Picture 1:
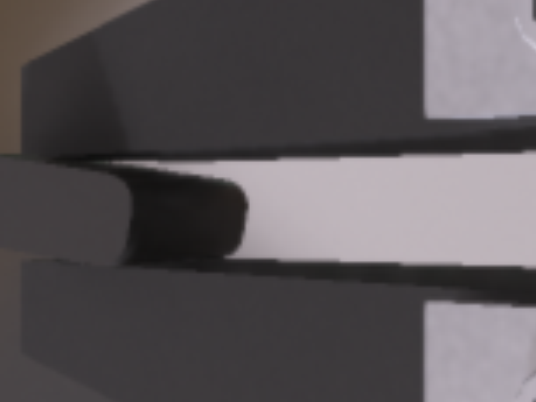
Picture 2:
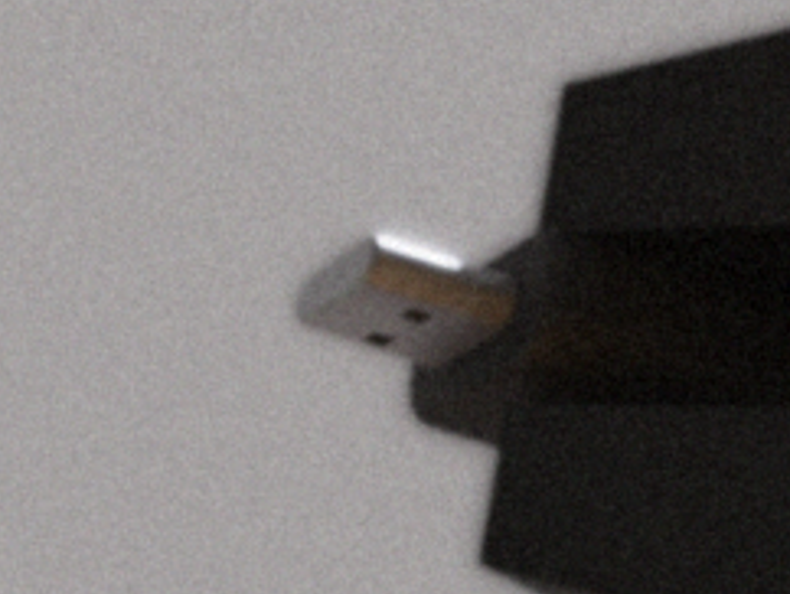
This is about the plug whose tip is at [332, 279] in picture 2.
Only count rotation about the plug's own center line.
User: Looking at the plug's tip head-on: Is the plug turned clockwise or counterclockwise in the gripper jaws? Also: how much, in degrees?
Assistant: Counterclockwise, 9°
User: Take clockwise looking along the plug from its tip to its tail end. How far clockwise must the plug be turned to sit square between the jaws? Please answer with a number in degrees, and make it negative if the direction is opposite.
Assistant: +9
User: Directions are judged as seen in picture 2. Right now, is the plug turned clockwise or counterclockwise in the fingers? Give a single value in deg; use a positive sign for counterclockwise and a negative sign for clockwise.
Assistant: +9
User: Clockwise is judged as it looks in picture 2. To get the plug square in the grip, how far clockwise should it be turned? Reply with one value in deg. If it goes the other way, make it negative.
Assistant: +9
